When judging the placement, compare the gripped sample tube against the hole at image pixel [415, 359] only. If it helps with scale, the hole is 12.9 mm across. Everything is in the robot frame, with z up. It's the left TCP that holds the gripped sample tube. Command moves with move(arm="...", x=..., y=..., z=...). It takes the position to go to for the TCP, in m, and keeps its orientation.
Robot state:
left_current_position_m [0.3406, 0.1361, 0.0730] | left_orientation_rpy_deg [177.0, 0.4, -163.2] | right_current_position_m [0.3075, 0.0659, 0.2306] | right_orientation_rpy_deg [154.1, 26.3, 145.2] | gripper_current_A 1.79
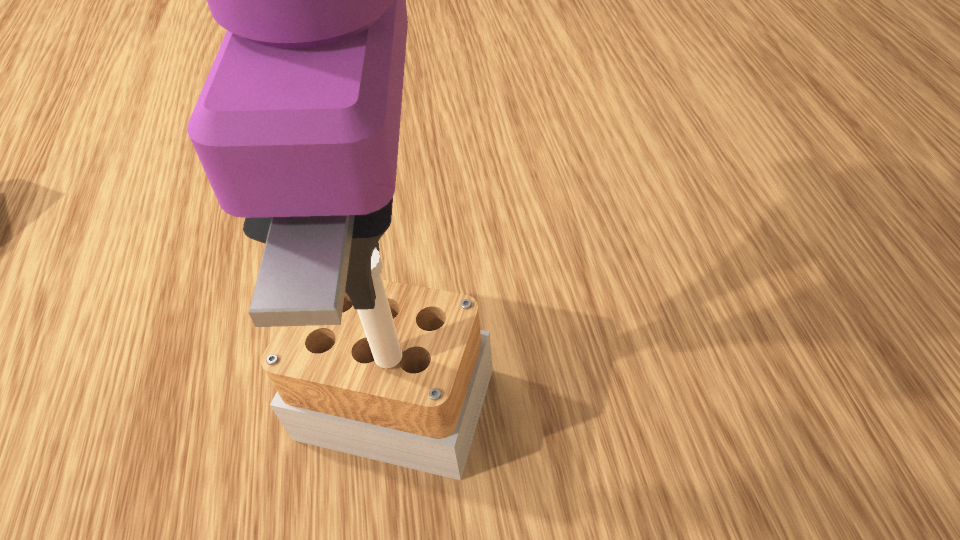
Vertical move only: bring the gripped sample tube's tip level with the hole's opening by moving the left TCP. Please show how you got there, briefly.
Now at [0.3406, 0.1361, 0.0730]
Move by [0.0000, 0.0000, -0.0017]
x: 0.3406 + 0.0000 = 0.3406
y: 0.1361 + 0.0000 = 0.1361
z: 0.0730 - 0.0017 = 0.0713
Answer: move(arm="left", x=0.3406, y=0.1361, z=0.0713)
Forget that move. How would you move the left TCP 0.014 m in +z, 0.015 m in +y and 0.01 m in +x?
move(arm="left", x=0.3506, y=0.1511, z=0.0870)
